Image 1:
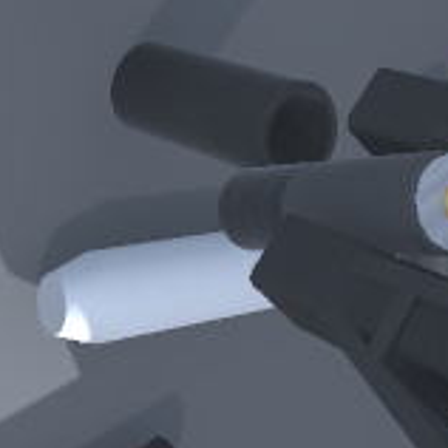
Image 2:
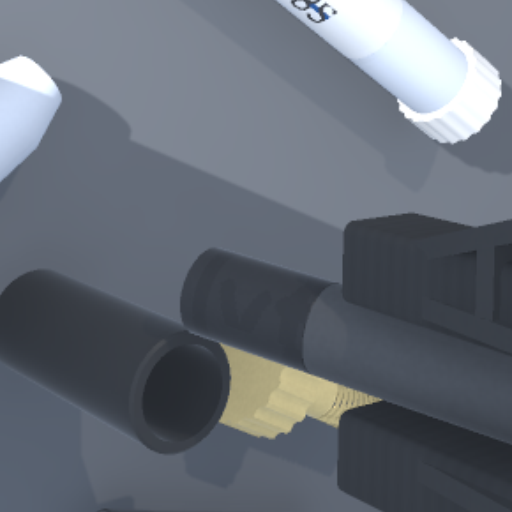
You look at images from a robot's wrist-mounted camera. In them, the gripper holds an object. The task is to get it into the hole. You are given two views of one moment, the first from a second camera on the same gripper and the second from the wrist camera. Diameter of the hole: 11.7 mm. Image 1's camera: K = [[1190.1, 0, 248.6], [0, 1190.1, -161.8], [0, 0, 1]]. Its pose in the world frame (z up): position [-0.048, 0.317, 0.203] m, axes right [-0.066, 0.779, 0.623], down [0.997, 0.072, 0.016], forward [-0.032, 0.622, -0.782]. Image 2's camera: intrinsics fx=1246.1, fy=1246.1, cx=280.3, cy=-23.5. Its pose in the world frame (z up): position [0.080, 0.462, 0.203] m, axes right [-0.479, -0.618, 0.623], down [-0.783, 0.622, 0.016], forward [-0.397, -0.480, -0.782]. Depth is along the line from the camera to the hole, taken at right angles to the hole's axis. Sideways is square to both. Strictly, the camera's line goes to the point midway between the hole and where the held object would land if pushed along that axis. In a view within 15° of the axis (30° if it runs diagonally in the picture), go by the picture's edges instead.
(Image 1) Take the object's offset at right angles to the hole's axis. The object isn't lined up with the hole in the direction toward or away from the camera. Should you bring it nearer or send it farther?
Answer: Farther

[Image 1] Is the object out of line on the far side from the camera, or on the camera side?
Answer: On the camera side, 6 mm.

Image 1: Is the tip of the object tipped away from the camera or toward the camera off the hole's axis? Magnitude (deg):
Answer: away, 16 degrees

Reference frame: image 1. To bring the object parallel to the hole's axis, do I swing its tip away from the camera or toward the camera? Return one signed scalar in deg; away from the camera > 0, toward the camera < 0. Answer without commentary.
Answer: -16

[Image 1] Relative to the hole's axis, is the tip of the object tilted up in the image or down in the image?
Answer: down

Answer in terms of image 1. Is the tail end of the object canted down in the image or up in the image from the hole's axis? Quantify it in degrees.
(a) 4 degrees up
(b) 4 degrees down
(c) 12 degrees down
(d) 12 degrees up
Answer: d
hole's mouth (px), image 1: (300, 134)
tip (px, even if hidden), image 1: (252, 209)
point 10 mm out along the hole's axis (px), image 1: (350, 150)
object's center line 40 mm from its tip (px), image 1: (431, 203)
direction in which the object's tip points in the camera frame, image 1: [-0.47, 0.28, 0.84]
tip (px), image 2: (204, 289)
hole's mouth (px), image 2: (183, 392)
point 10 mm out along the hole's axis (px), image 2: (232, 417)
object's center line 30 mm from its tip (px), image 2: (427, 361)
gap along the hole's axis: 2 mm
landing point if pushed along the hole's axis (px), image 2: (196, 286)
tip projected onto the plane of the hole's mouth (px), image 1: (244, 205)

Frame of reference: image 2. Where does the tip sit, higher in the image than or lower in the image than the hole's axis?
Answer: higher

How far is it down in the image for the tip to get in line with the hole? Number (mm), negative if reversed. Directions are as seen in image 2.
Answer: 12
